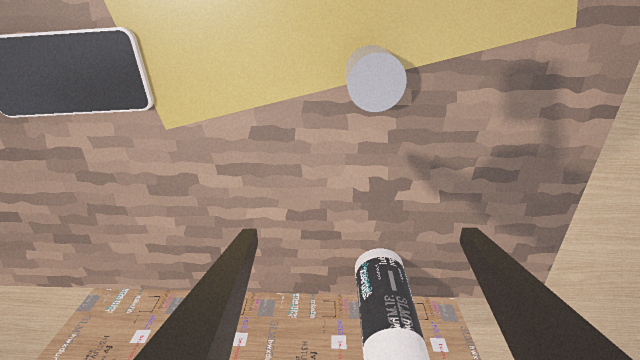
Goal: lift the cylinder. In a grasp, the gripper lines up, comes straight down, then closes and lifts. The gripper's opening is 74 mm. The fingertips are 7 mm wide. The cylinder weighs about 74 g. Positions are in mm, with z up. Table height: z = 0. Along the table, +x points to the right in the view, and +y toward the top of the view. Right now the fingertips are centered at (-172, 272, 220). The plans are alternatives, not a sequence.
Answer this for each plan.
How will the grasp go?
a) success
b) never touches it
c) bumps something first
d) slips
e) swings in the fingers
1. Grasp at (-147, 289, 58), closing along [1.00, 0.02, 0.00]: b
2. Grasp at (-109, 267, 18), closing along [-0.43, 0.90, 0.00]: c
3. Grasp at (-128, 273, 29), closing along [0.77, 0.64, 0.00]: d
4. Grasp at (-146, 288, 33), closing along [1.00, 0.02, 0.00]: a
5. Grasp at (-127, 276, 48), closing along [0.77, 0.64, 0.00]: d
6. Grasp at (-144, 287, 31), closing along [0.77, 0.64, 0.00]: a
